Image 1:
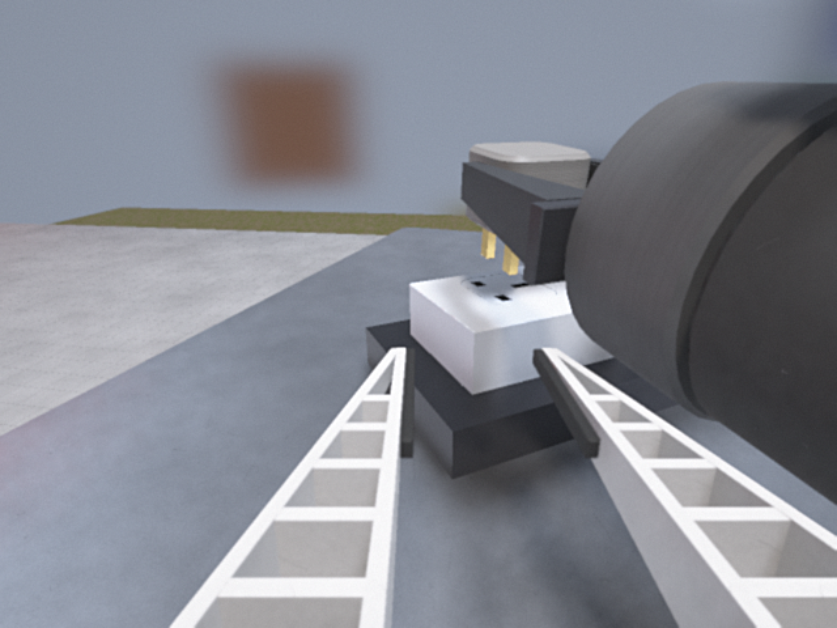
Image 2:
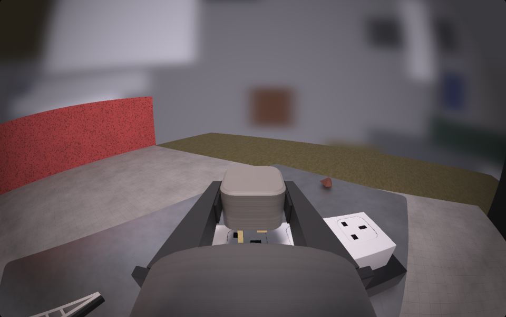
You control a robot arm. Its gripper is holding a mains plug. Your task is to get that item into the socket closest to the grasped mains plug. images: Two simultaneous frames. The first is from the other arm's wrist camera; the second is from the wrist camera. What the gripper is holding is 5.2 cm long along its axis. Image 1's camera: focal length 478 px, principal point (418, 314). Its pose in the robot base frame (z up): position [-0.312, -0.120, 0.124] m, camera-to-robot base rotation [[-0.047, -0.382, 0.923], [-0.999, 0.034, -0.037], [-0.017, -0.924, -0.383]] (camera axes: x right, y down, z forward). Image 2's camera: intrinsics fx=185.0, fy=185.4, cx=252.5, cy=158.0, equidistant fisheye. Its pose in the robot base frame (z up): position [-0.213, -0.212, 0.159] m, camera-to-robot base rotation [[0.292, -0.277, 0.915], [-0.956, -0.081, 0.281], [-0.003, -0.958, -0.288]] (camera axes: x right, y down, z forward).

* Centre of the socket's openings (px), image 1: (507, 287)
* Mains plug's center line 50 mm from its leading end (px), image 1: (527, 152)

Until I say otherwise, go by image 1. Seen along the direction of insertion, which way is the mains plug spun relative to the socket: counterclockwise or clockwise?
It's spun clockwise.

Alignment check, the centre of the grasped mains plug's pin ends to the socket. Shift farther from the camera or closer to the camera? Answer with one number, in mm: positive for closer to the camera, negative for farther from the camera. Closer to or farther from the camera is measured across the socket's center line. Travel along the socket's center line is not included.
+4.4

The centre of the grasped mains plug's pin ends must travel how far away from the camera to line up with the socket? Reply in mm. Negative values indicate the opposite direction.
-4.4

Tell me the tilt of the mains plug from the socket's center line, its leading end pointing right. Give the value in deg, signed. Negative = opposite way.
-2

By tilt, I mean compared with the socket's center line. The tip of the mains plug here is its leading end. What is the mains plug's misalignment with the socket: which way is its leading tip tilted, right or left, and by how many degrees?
Left, 2 degrees
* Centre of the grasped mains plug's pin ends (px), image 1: (515, 262)
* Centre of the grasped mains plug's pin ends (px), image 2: (252, 231)
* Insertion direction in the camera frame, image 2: [0.00, 0.96, 0.29]
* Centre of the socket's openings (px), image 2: (247, 242)
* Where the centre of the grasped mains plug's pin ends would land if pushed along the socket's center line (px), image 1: (514, 285)
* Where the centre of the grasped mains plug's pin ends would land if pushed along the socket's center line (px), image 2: (253, 241)
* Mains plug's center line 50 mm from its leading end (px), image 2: (252, 179)
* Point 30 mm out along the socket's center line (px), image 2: (246, 214)
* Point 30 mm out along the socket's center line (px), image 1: (510, 225)
